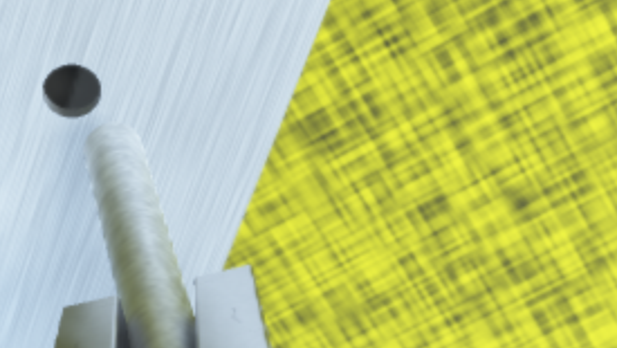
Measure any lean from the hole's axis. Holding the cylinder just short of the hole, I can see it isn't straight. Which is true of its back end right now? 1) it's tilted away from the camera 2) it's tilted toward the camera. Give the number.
2

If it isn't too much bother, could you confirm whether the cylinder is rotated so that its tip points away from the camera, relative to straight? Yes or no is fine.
Yes

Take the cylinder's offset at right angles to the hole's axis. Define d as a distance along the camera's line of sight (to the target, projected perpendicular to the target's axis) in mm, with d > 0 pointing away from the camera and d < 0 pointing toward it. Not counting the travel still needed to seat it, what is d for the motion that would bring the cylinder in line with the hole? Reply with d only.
1.6

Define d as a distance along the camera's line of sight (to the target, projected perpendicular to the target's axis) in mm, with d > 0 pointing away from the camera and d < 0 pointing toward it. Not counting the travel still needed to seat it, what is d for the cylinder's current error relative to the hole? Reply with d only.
-1.6

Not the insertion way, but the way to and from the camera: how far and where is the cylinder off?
1.6 mm too close to the camera

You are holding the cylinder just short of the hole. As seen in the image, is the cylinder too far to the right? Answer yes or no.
Yes

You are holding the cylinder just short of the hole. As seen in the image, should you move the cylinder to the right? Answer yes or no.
No

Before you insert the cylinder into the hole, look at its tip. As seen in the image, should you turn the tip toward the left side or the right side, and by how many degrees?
The right side, 6 degrees

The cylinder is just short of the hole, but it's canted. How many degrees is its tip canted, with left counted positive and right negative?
+6°

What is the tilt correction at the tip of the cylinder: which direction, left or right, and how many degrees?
Right, 6°
